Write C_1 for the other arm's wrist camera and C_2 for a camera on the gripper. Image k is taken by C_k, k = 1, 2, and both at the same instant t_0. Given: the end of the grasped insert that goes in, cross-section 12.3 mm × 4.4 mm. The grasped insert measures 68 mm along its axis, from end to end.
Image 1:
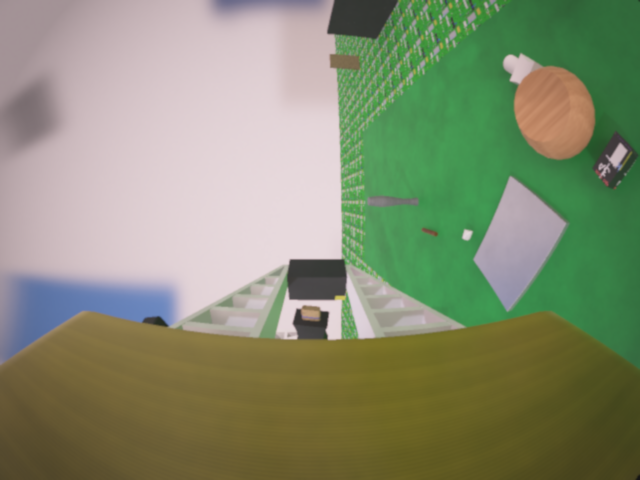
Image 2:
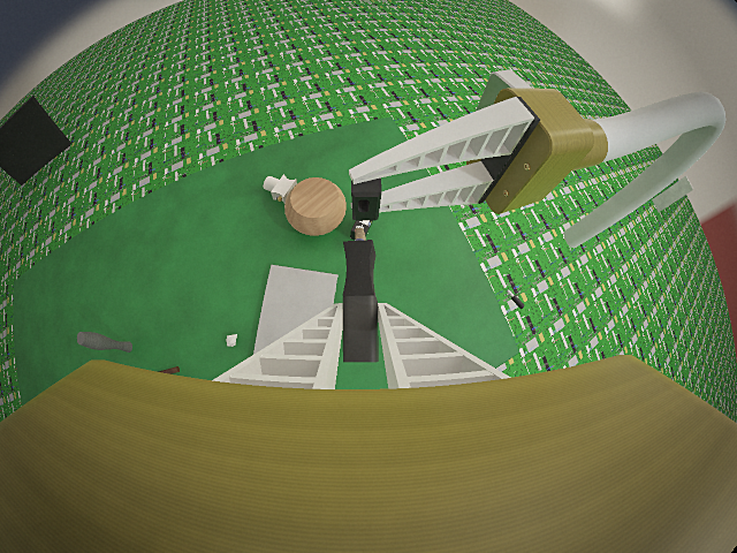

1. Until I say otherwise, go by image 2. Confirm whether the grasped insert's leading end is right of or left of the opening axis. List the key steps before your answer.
Tip at [360, 232], opening at [363, 206]
Gap along the axis ≈ 16.5 mm
Pushed straight in, it lands at [360, 206]
Its miss has a component of 3.7 px left
Scale that way ≈ 1.78 px/mm
Offset = 3.7 / 1.78 = 2.1 mm
Final answer: left

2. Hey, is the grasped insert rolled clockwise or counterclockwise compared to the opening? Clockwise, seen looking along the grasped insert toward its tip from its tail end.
counterclockwise

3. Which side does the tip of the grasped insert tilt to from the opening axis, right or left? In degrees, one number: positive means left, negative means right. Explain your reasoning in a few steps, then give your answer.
Tip at [360, 232]
50 mm back along its center line: [361, 326]
If it were straight, that would be at [361, 326]
The difference has a component of 0.0 px right
At about 2.04 px/mm, that's 0.0 / 2.04 = 0.0 mm
Its tail end leans asin(0.0 / 50) = 0° that way
Final answer: 0
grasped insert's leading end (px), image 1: [311, 308]
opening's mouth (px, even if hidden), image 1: [310, 291]
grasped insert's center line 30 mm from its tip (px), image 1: [311, 336]
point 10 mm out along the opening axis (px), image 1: [310, 303]
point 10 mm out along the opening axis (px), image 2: [364, 221]
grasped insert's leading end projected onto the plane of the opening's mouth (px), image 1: [310, 289]

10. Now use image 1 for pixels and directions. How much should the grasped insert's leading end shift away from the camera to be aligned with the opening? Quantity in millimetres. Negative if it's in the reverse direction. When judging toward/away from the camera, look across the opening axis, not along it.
-2.1

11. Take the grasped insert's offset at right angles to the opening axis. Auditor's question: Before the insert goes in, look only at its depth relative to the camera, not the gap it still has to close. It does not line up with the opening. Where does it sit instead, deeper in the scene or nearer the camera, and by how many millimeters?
Deeper in the scene, 2.1 mm
